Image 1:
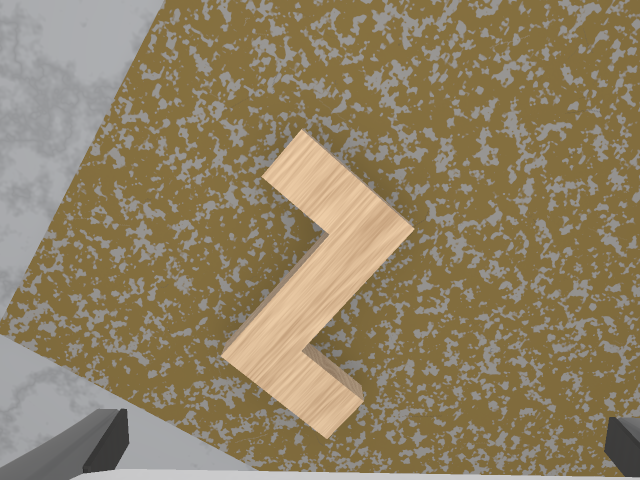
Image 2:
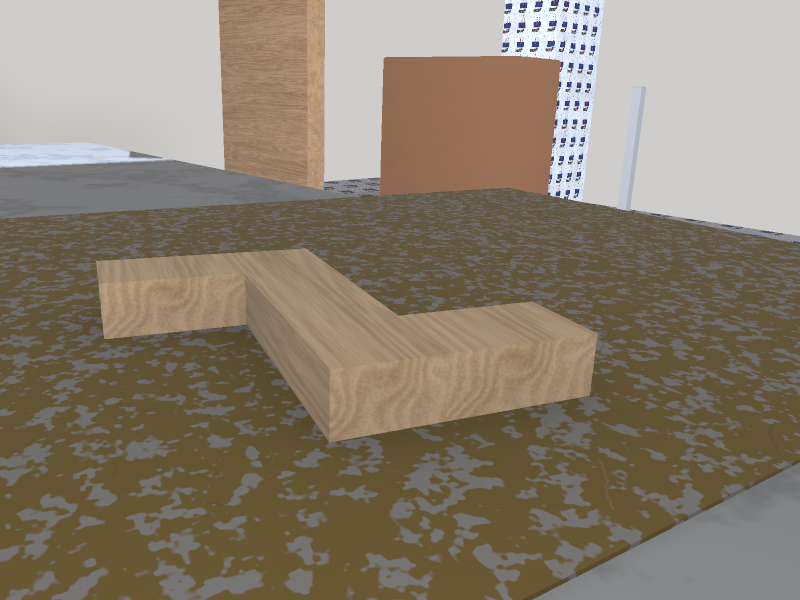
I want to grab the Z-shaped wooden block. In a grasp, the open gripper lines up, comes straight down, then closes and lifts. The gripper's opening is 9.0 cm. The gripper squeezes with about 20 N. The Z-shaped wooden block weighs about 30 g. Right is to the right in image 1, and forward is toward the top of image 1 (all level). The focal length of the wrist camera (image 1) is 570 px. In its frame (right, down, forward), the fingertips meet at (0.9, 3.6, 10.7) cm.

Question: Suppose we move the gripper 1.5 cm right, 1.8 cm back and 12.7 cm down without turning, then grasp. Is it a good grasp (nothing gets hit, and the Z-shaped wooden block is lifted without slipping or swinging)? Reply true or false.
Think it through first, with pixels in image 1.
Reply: Open fingertips: (269, 295) and (487, 299)
Their height above the table: 0.5 cm
Way in: a finger hits the Z-shaped wooden block at (265, 311).
Answer: false
